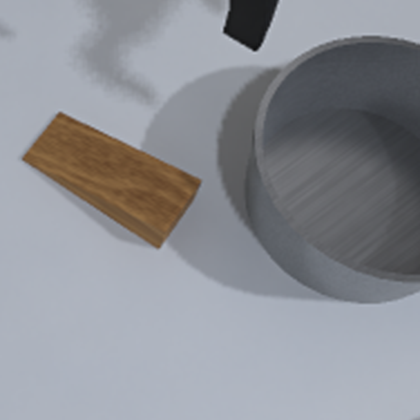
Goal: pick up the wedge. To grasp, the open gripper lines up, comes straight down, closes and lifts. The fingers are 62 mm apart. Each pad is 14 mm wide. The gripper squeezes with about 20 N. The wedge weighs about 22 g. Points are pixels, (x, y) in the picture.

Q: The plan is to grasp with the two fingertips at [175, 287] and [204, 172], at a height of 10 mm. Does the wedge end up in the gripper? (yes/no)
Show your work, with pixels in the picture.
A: Way in: clear.
The fingers overlap it by 13 mm from their tips.
They only catch its edge, so the first finger pushes it aside.
Answer: no
